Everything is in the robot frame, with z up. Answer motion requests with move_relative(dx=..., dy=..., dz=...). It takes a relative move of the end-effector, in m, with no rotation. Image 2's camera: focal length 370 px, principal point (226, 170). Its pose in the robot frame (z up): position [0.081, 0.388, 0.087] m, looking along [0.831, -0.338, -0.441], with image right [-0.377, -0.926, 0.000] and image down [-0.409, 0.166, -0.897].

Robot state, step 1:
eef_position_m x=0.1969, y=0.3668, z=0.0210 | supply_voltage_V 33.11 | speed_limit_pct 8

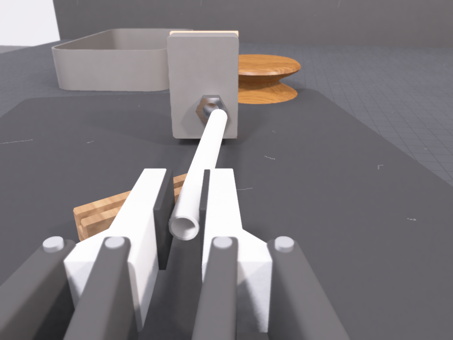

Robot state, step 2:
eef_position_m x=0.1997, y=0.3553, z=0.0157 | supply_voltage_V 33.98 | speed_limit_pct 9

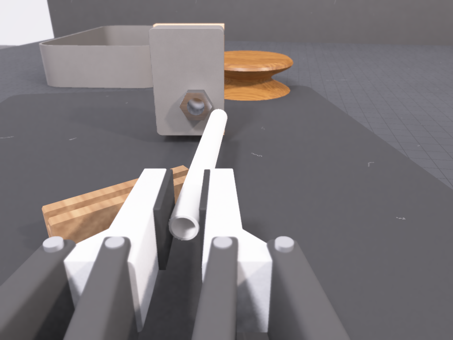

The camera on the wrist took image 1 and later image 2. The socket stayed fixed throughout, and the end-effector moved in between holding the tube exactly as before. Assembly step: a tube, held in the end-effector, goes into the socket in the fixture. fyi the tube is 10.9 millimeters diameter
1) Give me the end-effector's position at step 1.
x=0.1969, y=0.3668, z=0.0210

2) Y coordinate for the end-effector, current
0.3553 m
